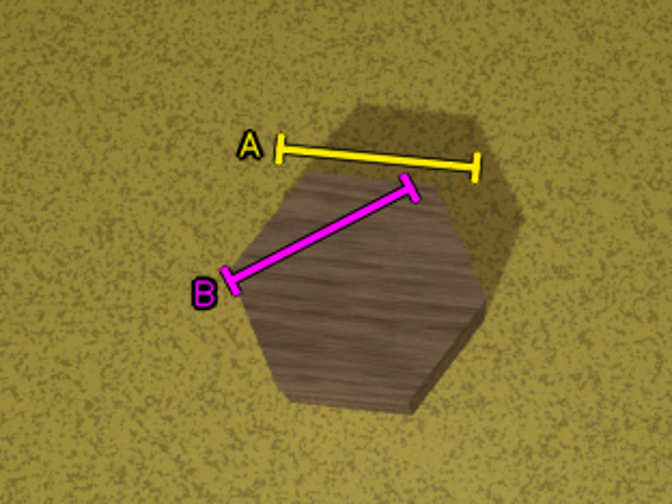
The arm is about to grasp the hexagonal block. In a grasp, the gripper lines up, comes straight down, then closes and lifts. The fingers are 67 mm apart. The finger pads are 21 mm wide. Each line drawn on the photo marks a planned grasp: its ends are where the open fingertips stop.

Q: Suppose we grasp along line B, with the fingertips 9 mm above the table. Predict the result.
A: A finger hits the hexagonal block on the way in.
